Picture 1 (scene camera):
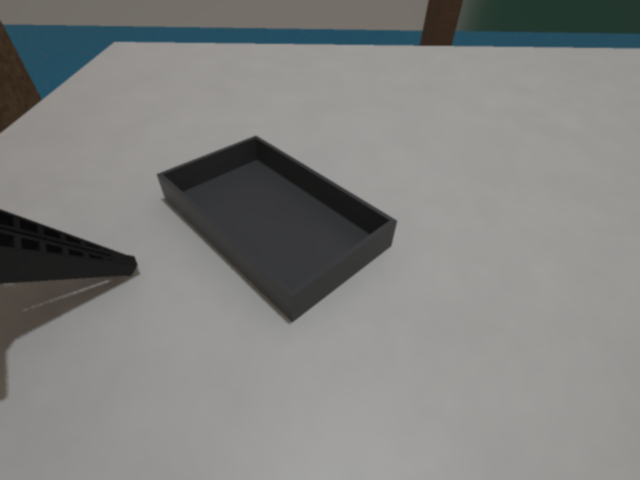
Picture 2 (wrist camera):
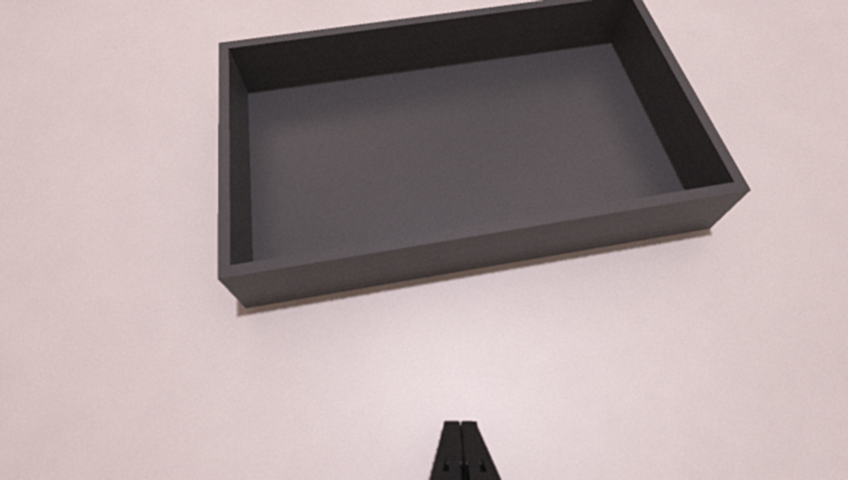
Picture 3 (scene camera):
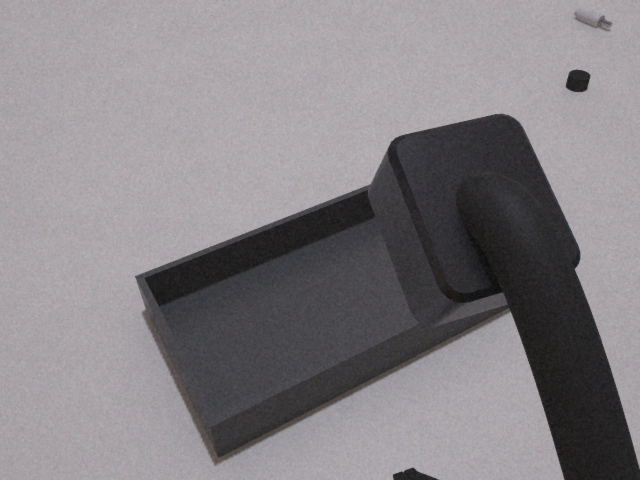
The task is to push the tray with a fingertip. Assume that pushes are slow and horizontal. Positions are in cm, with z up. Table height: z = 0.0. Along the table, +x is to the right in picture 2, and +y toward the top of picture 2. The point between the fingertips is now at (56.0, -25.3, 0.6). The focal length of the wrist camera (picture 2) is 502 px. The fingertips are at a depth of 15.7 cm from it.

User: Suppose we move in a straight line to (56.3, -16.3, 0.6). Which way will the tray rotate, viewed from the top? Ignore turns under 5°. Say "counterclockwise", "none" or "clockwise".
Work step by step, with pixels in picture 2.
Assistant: The push goes from (459, 434) to (460, 191).
In picture 2, it goes mostly up.
The center of mass is at (458, 142).
The push's line passes through the center of mass.
Pushing up, through the center of mass, slides it with almost no turn.
Answer: none

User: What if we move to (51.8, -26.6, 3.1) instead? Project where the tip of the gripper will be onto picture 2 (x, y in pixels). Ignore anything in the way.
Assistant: (303, 475)

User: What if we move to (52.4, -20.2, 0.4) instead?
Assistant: (355, 286)
